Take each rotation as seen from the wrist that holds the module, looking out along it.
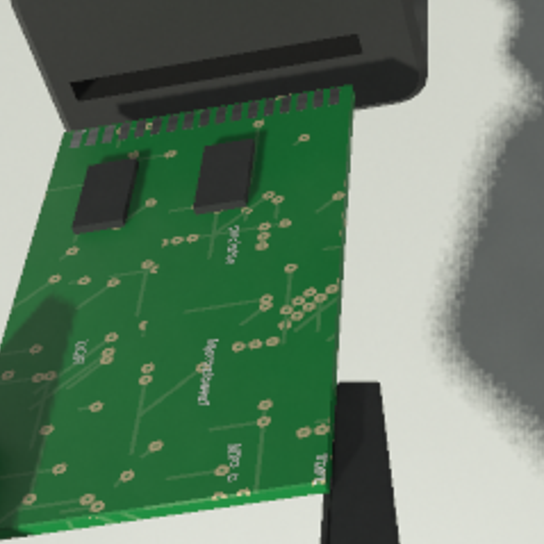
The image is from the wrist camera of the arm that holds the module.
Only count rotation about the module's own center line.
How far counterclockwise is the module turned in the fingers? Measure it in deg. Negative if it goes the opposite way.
11.7
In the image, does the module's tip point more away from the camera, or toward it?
away
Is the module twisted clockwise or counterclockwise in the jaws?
counterclockwise
